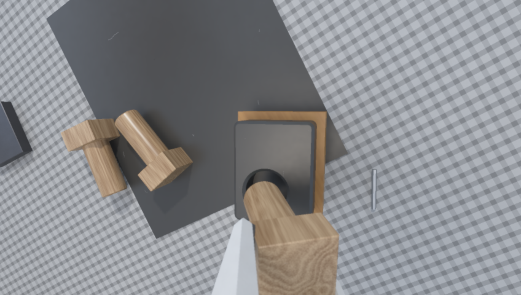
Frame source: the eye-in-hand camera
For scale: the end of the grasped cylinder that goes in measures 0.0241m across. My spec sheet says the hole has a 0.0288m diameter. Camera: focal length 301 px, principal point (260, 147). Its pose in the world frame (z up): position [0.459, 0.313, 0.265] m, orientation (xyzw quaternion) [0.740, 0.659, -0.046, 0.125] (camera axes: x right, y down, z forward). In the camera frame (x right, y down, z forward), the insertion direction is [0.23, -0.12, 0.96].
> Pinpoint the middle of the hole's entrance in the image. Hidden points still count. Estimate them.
(265, 192)

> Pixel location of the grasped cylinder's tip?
(262, 198)

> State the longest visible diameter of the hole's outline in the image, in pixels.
43

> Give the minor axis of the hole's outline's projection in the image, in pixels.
40

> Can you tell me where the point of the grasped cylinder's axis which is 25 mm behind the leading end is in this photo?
(271, 218)

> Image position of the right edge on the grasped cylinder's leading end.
(278, 196)

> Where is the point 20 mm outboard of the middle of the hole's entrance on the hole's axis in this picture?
(258, 201)

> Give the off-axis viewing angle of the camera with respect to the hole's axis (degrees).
20.1

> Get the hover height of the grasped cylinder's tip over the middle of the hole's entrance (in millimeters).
11.6

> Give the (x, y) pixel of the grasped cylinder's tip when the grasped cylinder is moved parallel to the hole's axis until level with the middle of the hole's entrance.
(266, 193)

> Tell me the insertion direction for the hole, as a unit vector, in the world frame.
[0.00, 0.00, -1.00]

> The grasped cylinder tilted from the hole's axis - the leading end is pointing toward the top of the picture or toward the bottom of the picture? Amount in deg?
9.5° up

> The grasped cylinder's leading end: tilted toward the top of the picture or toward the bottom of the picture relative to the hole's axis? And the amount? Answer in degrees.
9.5° up

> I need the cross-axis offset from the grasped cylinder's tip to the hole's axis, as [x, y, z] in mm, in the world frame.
[-0.5, -0.4, 0.0]

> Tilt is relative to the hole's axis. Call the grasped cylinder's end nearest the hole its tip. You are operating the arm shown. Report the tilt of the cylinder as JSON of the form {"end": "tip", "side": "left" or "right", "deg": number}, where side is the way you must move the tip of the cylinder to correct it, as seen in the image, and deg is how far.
{"end": "tip", "side": "right", "deg": 25.1}

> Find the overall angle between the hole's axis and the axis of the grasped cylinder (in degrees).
27.1
